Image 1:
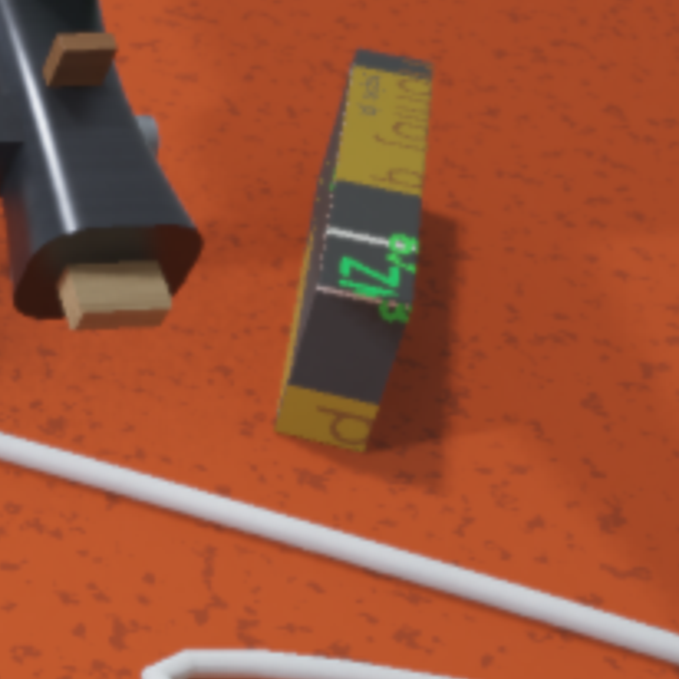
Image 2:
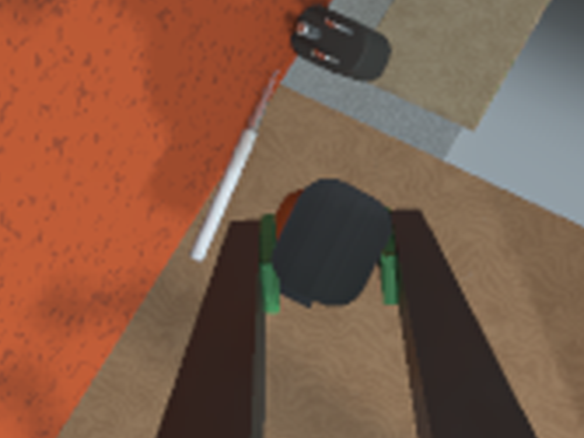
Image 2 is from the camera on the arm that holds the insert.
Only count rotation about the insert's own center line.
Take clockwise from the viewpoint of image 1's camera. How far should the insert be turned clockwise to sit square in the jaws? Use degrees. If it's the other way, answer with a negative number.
31.5

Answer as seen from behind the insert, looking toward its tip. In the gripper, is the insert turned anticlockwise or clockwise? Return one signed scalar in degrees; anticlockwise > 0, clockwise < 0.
-31.5

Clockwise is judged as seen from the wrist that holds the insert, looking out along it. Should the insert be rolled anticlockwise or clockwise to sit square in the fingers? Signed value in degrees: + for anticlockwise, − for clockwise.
31.5

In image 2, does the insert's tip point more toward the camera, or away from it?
Away
